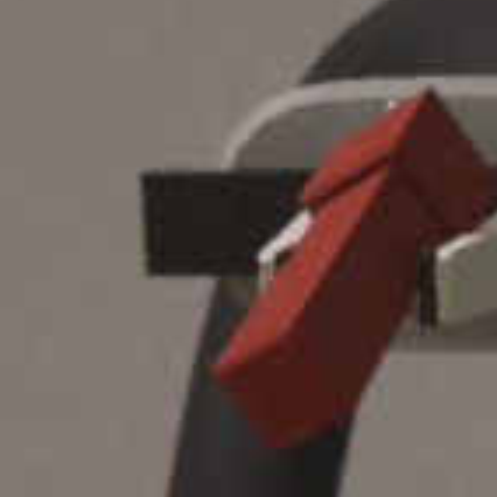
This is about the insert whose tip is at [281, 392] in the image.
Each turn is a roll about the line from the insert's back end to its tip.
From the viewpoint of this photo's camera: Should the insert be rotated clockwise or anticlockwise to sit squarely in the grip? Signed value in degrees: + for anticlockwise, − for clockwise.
-31
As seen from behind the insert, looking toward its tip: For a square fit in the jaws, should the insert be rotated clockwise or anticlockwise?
anticlockwise
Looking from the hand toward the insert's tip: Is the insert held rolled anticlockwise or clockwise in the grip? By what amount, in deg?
clockwise, 31°
